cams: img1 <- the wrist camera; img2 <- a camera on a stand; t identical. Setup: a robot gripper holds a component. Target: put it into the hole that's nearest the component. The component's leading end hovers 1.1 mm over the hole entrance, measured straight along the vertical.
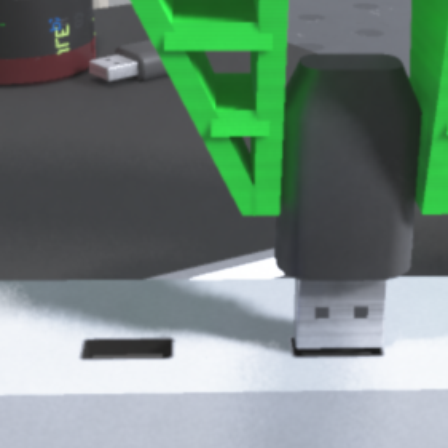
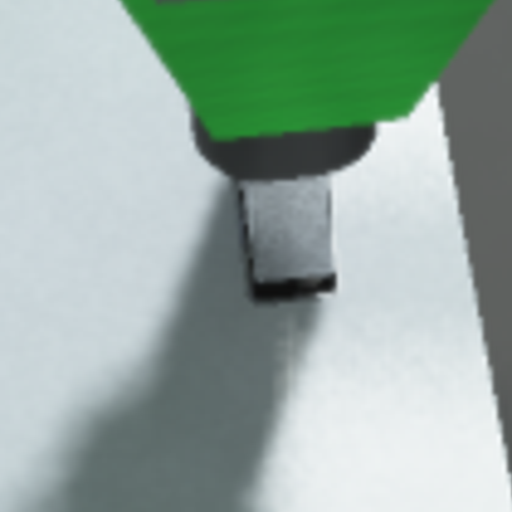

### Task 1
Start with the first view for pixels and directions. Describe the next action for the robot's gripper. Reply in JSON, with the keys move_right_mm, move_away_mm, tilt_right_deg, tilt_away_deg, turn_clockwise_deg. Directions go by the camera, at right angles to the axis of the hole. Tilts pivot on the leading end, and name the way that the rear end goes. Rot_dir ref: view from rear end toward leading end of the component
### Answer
{"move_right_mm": -0.2, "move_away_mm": 0.0, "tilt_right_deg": 0, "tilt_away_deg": 0, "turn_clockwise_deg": 0}
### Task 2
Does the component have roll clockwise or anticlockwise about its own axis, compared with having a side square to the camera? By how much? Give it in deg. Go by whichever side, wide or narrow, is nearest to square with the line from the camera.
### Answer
9.1° anticlockwise
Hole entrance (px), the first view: (336, 346)
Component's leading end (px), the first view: (337, 339)
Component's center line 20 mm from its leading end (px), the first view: (343, 209)
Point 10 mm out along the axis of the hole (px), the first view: (339, 283)
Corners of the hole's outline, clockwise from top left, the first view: (290, 337), (377, 336), (383, 355), (293, 356)
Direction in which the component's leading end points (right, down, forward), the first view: [0.00, 0.94, 0.35]
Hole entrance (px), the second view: (283, 213)
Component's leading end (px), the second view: (283, 200)
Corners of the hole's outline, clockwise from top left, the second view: (231, 138), (312, 129), (338, 291), (254, 301)
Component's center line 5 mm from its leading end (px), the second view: (280, 144)
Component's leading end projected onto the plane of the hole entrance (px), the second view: (283, 211)
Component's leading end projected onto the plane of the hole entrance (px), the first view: (337, 346)
